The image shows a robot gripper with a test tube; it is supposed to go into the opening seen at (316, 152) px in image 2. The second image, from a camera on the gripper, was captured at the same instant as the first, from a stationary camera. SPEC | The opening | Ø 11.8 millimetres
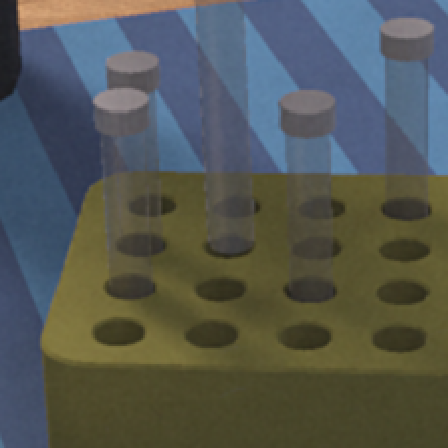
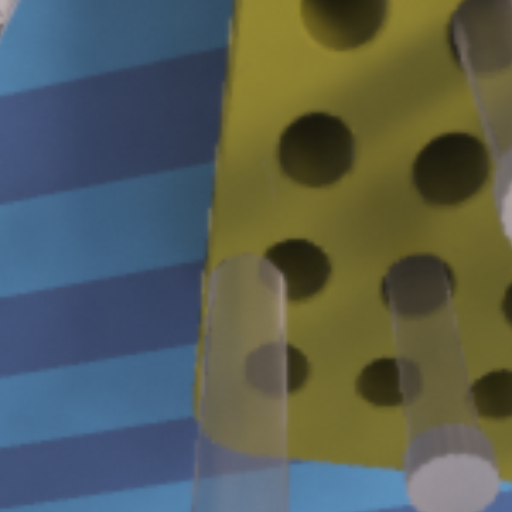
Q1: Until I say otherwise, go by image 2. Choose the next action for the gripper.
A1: Move the test tube 10.1 mm to the right and 4.5 mm nearer to the camera. Then push it straight in.
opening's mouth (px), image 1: (211, 333)
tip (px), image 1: (231, 243)
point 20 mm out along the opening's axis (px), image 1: (208, 254)
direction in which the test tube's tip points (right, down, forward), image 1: [0.06, 0.90, 0.44]
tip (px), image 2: (247, 282)
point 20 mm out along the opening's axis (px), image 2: (321, 221)
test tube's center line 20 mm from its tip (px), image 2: (244, 374)
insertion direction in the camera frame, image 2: [0.00, -0.72, 0.70]
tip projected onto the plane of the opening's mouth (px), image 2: (250, 181)
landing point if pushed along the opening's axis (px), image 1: (235, 354)
